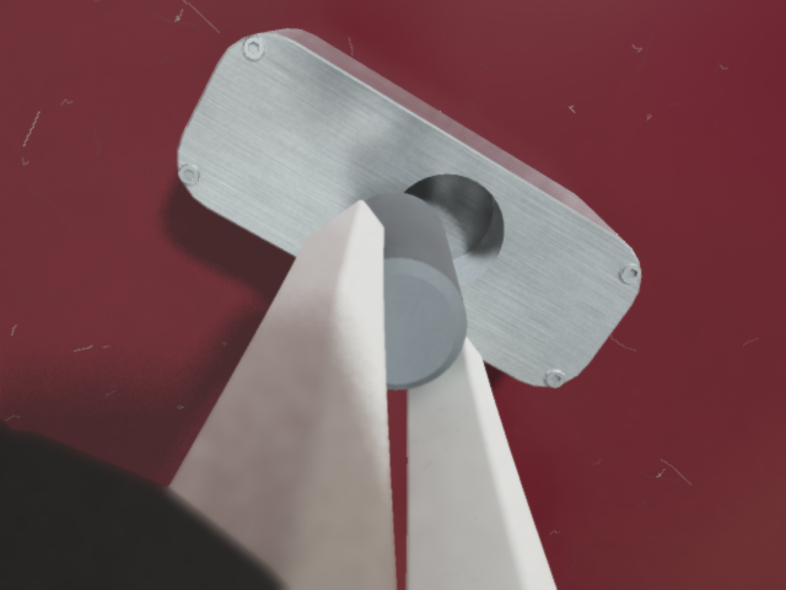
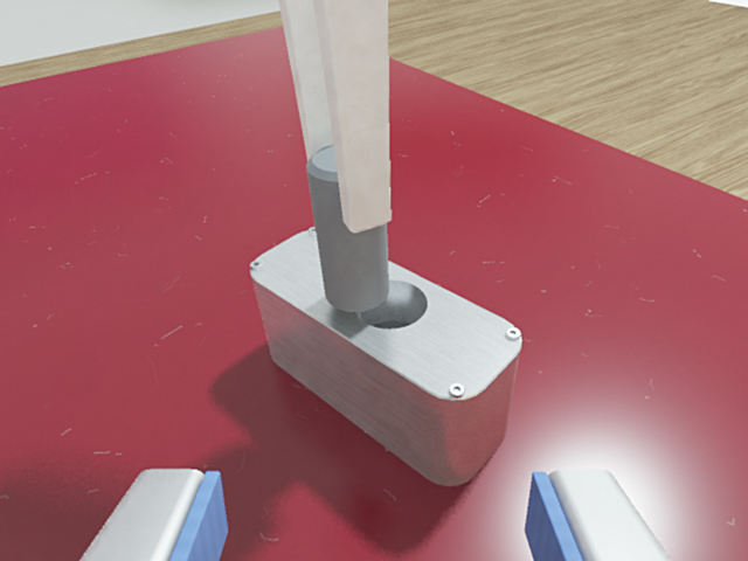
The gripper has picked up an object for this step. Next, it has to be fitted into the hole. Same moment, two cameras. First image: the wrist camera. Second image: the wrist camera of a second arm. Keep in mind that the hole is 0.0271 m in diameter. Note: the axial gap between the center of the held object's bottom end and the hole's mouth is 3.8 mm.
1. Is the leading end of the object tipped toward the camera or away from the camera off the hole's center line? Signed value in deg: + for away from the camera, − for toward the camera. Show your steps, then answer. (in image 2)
Leading end at [357, 294]
20 mm back along its center line: [353, 249]
If it were straight, that would be at [353, 249]
The difference has a component of 0.0 px away from the camera
At about 1.71 px/mm, that's 0.0 / 1.71 = 0.0 mm
Its back end leans asin(0.0 / 20) = 0° that way
So: 0
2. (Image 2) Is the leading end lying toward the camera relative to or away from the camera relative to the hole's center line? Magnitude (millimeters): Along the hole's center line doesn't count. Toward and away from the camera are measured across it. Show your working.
Image 2: leading end at [357, 294], hole at [390, 303]
Image 1: leading end at [394, 241], hole at [445, 232]
Let g be the gap along the axis, d the offset away from image 2's camera, and s the offset to the right in image 2
s ≈ -11.8 mm
In image 2 it looks 3.9 mm out along the axis: 0.75 g + 0.66 d + 0.03 s = 3.9
In image 1 it looks -1.0 mm out along the axis: 0.27 g - 0.96 d + 0.01 s = -1.0
Solving: g = 3.9 mm, d = 2.0 mm
So: away, 2.0 mm
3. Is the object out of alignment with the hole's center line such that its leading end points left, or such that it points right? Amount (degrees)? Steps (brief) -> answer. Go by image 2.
Leading end at [357, 294]
20 mm back along its center line: [353, 249]
If it were straight, that would be at [353, 249]
The difference has a component of 0.0 px left
At about 2.94 px/mm, that's 0.0 / 2.94 = 0.0 mm
Its back end leans asin(0.0 / 20) = 0° that way
So: 0°
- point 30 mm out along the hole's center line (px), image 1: [456, 271]
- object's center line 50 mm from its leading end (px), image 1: [396, 321]
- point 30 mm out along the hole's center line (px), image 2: [387, 235]
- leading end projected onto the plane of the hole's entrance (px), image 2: [358, 302]
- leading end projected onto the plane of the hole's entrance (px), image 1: [394, 236]
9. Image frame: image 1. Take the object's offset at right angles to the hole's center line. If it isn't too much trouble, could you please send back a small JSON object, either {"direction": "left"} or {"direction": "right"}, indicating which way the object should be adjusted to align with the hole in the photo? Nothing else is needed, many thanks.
{"direction": "right"}
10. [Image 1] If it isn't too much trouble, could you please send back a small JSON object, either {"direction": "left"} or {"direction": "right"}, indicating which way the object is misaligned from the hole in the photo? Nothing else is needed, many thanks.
{"direction": "left"}
